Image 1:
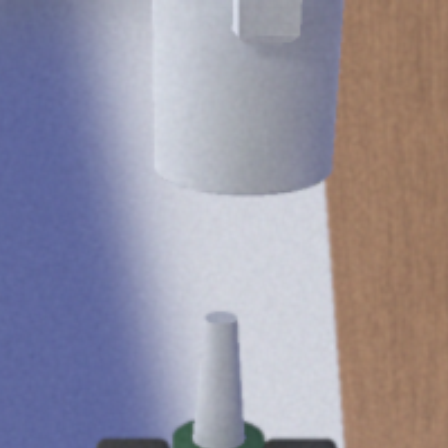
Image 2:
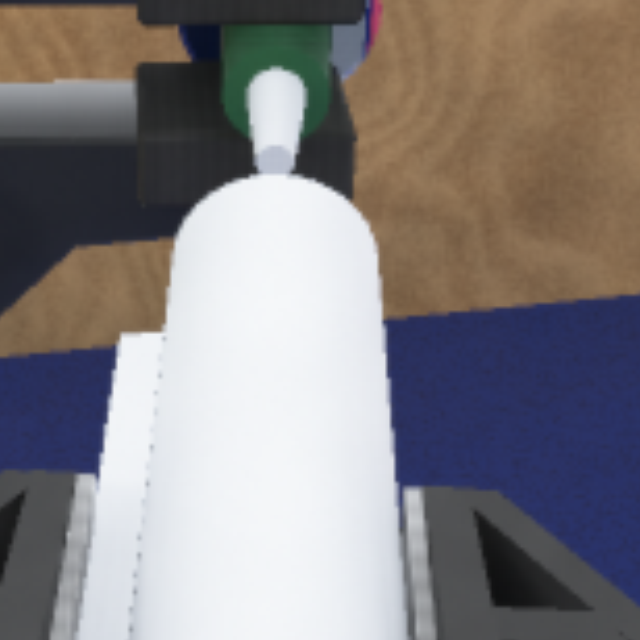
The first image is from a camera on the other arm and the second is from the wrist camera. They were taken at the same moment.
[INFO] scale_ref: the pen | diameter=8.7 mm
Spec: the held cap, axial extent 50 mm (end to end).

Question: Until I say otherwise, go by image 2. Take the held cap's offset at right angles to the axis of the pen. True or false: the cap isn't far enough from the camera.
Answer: False

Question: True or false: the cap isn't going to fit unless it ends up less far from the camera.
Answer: True

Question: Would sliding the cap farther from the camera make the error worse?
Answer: Yes
